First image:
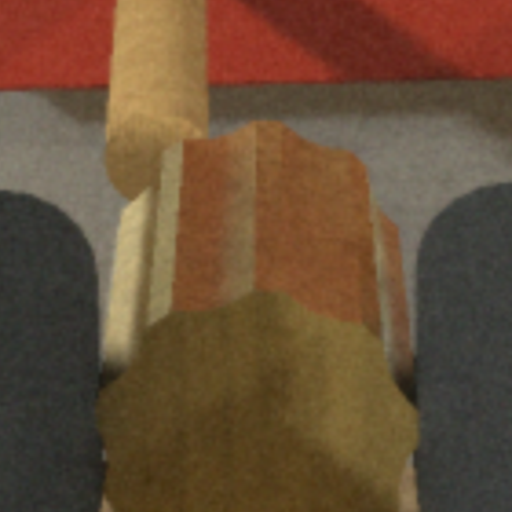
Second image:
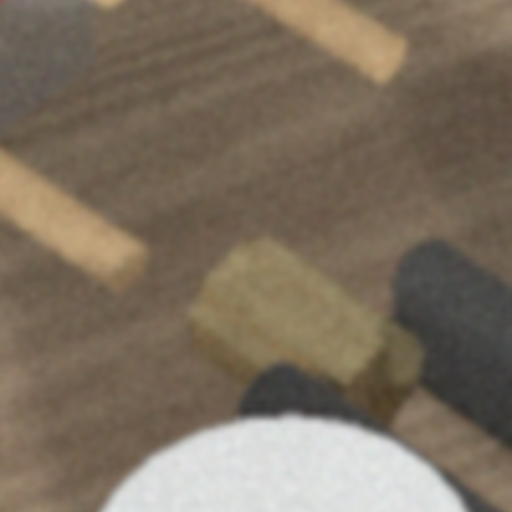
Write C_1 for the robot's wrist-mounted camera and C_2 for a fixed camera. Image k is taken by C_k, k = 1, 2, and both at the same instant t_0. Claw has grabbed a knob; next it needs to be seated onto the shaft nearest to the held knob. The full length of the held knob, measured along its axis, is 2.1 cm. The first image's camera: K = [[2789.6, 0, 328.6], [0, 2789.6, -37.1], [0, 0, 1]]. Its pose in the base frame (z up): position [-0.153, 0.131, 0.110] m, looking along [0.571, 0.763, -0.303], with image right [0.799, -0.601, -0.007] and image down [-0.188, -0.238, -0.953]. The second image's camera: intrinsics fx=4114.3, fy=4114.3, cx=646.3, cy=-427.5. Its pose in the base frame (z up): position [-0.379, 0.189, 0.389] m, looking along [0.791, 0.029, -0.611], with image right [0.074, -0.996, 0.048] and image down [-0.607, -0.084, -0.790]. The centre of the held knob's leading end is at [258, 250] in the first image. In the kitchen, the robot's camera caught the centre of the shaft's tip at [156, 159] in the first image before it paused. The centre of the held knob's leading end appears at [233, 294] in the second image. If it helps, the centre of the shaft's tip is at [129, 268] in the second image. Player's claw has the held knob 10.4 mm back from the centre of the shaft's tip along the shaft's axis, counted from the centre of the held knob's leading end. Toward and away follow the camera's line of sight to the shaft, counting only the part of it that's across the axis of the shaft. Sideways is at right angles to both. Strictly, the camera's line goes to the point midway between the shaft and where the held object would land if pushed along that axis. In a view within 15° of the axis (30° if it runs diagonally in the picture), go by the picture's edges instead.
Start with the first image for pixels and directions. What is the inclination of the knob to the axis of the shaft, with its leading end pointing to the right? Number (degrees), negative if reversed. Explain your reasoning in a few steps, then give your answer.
Leading end at [258, 250]
20 mm back along its center line: [256, 429]
If it were straight, that would be at [268, 428]
The difference has a component of 11.8 px to the left
At about 22.2 px/mm, that's 11.8 / 22.2 = 0.5 mm
Its tail end leans asin(0.5 / 20) = 1° that way, so its leading end points to the right
So: 1
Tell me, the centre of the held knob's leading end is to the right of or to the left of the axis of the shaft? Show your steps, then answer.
Leading end at [258, 250], shaft at [156, 159]
Gap along the axis ≈ 10.4 mm
Pushed straight on, it lands at [253, 175]
Its miss has a component of 96.7 px to the right
Scale that way ≈ 18.1 px/mm
Offset = 96.7 / 18.1 = 5.3 mm
So: right
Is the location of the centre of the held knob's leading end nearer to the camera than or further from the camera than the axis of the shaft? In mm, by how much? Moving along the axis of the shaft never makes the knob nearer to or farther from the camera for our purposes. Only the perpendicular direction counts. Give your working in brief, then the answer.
The first image: leading end at [258, 250], shaft at [156, 159]
The second image: leading end at [233, 294], shaft at [129, 268]
Let g be the gap along the axis, d the offset away from the first image's camera, and s the offset to the right in the first image
s ≈ 5.3 mm
In the first image it looks 4.6 mm out along the axis: 0.37 g + 0.93 d - 0.04 s = 4.6
In the second image it looks 10.9 mm out along the axis: 0.87 g + 0.41 d + 0.27 s = 10.9
Solving: g = 10.4 mm, d = 1.0 mm
So: further, 1.0 mm
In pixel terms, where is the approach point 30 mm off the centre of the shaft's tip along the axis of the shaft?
[149, 406]
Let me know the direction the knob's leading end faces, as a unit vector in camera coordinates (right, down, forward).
[-0.02, -0.30, 0.95]
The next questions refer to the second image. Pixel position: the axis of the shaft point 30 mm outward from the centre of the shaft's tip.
[335, 407]
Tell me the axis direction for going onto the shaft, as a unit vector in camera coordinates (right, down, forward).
[-0.78, -0.41, 0.47]
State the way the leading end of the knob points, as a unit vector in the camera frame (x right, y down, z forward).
[-0.77, -0.42, 0.49]
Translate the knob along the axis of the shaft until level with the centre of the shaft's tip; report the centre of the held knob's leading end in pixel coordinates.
[163, 247]
